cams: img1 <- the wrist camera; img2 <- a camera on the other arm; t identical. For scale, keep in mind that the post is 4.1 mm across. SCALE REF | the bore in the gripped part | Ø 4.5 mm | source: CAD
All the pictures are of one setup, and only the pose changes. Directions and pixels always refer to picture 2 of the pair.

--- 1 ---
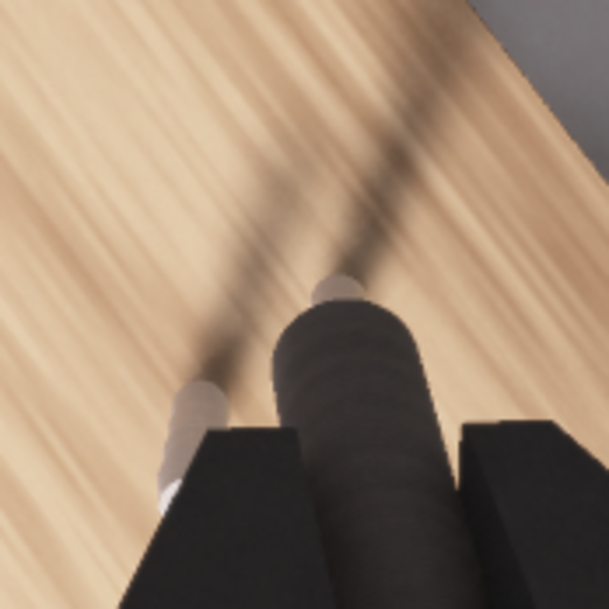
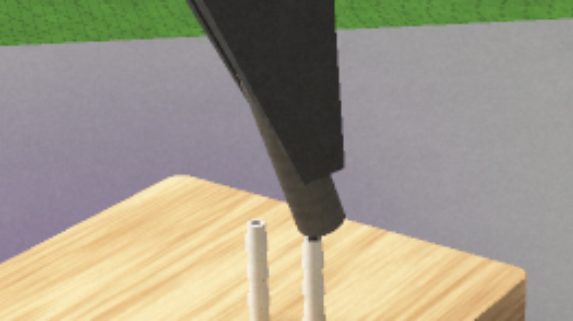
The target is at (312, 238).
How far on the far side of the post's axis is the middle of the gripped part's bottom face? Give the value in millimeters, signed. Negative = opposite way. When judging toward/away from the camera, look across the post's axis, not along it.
1
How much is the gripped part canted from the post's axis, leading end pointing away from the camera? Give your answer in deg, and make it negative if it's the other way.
11
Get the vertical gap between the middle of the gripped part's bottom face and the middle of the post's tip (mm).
3 mm

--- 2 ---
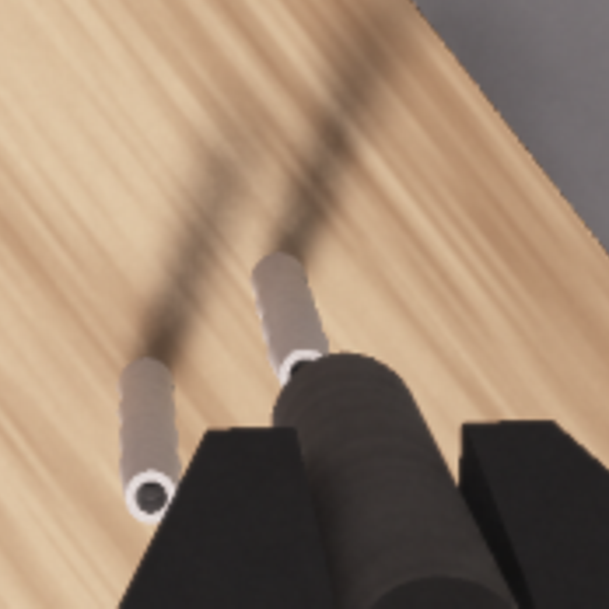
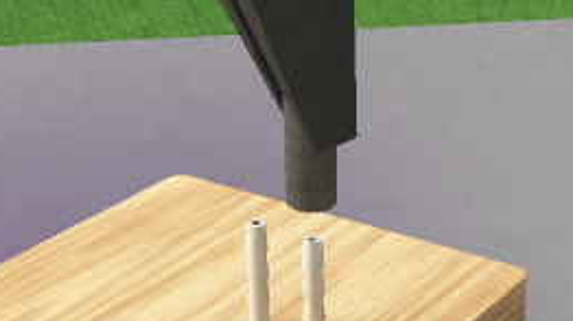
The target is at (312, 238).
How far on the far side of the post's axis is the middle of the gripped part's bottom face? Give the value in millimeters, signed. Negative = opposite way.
-2
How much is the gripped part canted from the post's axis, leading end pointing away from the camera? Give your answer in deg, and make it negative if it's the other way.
1
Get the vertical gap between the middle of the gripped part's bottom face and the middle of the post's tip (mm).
8 mm

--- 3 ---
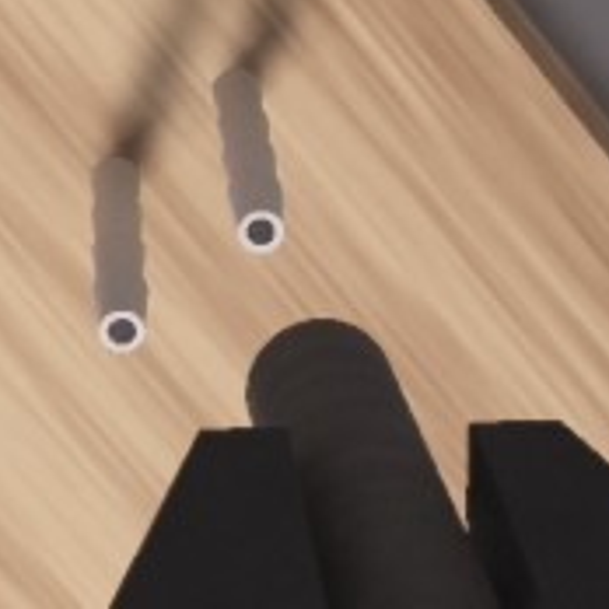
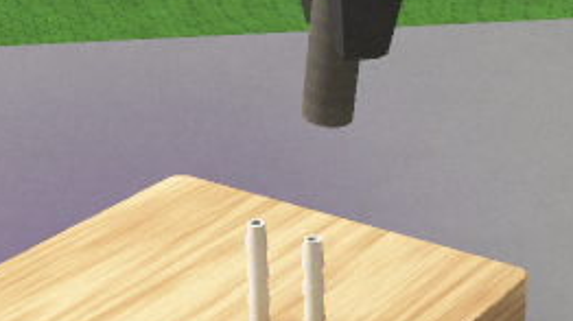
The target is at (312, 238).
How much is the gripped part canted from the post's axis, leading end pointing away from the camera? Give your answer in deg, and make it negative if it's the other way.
2
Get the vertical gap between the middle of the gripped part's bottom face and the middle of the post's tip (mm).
24 mm

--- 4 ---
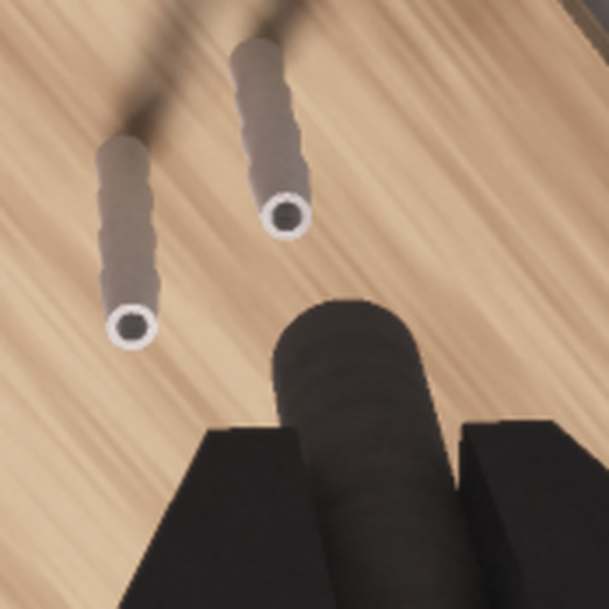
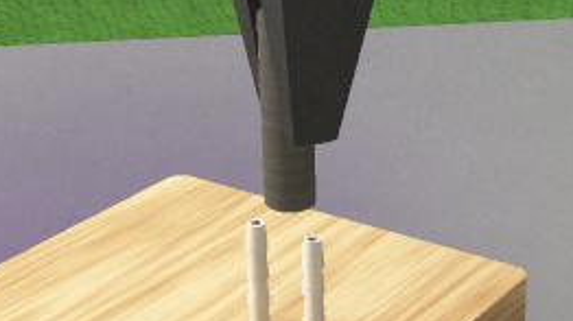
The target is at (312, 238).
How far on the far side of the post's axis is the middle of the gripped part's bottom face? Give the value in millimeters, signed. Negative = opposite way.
-4
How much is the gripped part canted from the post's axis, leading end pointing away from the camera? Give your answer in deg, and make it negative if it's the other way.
0
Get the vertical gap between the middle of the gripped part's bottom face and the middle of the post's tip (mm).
9 mm
